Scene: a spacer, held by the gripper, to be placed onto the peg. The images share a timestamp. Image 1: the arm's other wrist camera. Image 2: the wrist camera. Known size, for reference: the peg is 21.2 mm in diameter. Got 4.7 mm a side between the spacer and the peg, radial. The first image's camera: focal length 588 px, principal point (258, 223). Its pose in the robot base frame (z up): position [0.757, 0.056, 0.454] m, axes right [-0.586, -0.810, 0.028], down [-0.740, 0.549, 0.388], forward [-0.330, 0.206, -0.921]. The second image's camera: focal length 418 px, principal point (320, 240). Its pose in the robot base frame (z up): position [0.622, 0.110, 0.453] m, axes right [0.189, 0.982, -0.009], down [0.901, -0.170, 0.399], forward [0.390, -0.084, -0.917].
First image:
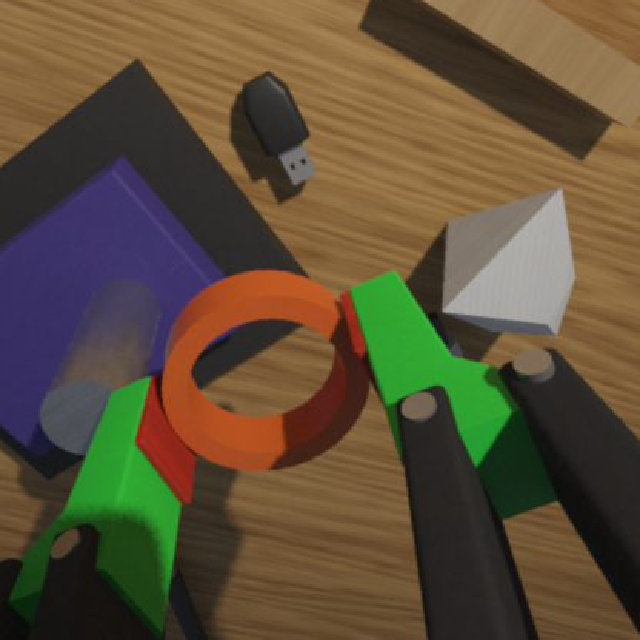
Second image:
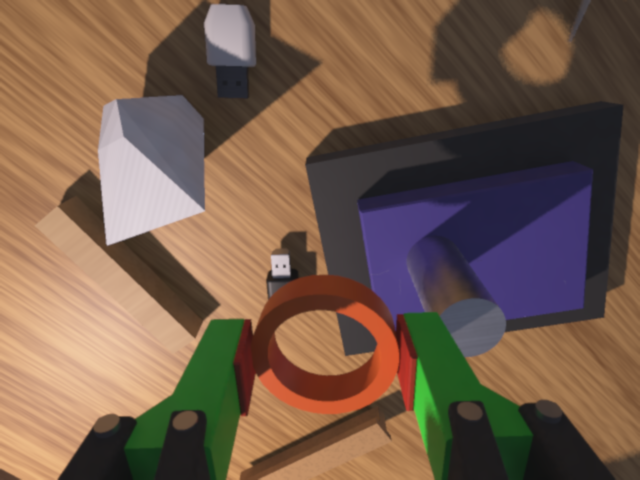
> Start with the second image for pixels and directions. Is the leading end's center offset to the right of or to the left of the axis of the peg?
Left
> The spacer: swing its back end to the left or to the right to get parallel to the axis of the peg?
Right
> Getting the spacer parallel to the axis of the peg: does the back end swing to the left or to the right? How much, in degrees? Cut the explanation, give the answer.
4 degrees right
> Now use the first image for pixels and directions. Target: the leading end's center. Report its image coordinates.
(262, 357)
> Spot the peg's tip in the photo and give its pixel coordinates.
(87, 419)
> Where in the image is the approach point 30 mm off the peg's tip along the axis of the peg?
(47, 537)
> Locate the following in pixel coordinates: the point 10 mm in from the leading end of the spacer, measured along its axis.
(267, 386)
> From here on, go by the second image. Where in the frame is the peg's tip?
(470, 328)
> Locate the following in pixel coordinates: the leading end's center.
(326, 334)
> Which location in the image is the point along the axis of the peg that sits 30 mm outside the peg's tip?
(510, 404)
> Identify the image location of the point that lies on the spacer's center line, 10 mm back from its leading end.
(324, 356)
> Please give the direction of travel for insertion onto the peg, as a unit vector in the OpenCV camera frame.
[0.01, -0.40, 0.92]
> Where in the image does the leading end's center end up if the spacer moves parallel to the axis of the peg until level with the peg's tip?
(326, 328)
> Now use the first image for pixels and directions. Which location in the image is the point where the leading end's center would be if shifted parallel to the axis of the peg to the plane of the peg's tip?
(261, 348)
